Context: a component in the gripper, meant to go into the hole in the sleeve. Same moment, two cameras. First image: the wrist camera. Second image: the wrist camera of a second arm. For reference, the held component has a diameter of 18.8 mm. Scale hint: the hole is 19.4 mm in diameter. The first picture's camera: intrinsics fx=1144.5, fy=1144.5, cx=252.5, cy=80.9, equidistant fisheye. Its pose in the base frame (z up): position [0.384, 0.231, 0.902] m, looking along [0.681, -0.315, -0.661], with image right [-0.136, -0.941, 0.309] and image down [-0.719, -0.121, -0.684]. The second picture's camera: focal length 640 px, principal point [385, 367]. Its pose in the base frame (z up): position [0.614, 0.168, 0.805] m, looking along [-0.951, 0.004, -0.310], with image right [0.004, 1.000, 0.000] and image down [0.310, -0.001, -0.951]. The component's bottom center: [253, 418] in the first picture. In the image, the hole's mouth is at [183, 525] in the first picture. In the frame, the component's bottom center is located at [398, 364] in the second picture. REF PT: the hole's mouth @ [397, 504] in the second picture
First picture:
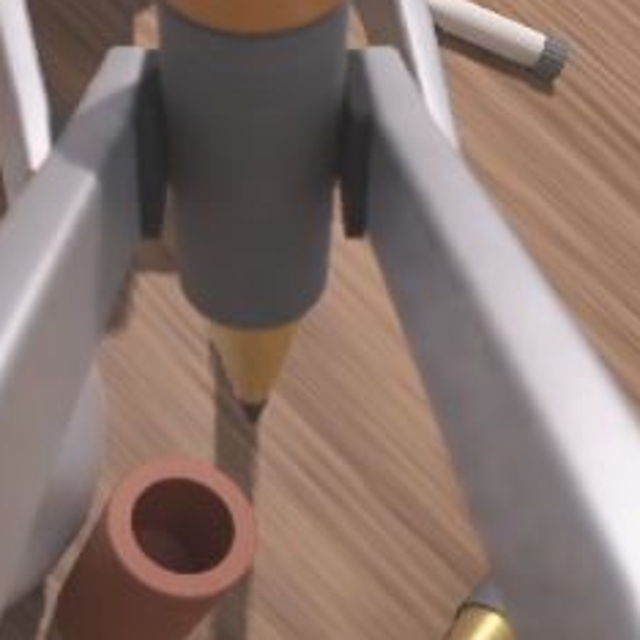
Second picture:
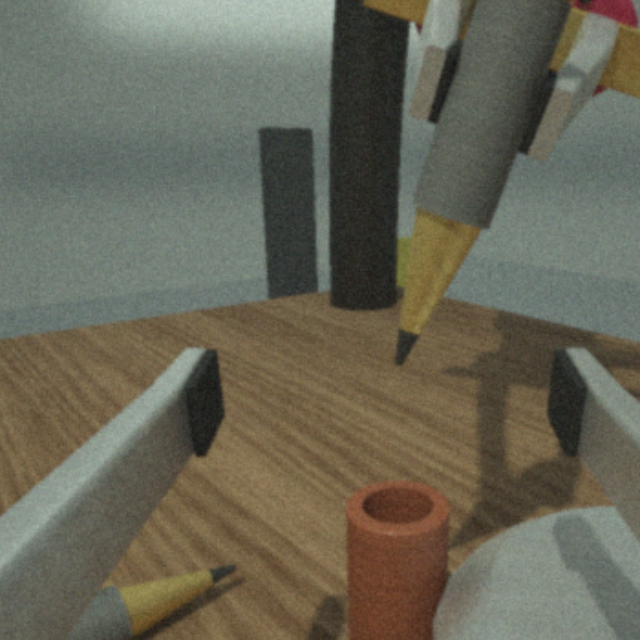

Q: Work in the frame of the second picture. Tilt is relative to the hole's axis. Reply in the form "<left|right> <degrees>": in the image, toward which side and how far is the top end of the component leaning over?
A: right 18
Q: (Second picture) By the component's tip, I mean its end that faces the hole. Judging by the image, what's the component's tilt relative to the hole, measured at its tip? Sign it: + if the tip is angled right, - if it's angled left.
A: -18°
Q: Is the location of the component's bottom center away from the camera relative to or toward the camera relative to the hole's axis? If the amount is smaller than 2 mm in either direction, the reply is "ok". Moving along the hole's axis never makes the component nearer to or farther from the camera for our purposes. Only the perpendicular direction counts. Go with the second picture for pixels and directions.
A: ok
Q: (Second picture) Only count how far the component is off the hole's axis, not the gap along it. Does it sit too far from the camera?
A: No.
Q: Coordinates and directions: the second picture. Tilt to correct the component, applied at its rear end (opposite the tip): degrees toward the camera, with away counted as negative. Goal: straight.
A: -2°
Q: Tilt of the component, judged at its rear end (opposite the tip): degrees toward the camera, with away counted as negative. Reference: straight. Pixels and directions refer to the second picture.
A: 2°
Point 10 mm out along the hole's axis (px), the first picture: [198, 503]
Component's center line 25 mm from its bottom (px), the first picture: [253, 327]
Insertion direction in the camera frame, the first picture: [-0.31, 0.68, 0.66]
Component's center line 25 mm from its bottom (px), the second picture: [431, 270]
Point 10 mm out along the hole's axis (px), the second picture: [398, 471]
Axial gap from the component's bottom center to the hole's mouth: 40.2 mm
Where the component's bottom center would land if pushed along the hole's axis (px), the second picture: [397, 506]
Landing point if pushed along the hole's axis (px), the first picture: [183, 519]
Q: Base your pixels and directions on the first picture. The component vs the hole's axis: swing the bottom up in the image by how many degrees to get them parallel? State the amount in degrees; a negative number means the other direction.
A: 0
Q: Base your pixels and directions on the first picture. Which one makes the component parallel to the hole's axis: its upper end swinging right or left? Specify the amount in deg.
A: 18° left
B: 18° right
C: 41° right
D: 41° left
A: B
